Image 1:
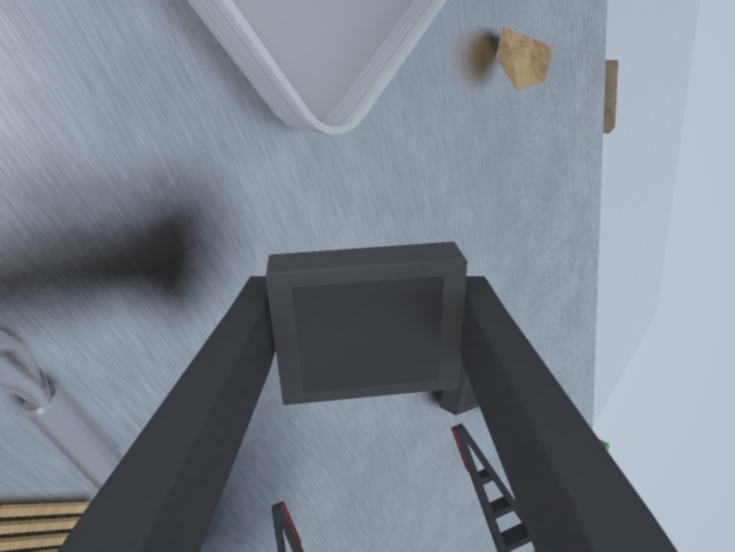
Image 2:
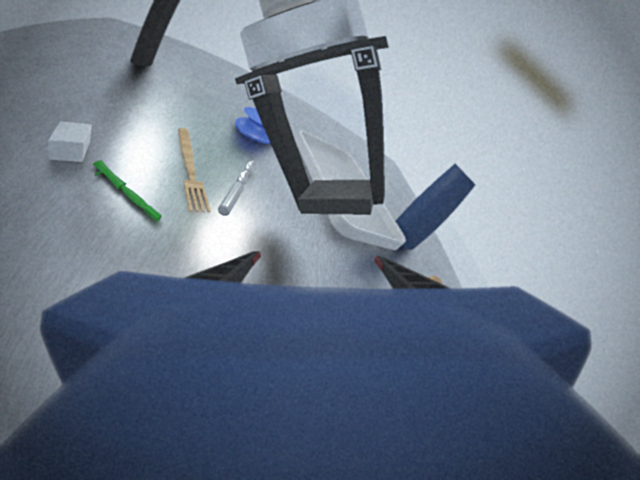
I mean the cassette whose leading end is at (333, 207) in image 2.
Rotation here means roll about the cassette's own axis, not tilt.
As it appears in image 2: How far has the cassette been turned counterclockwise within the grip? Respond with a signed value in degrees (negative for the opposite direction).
-6
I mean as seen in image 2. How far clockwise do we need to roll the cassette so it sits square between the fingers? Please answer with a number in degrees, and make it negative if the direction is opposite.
-6
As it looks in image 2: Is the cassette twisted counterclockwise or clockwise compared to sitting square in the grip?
clockwise
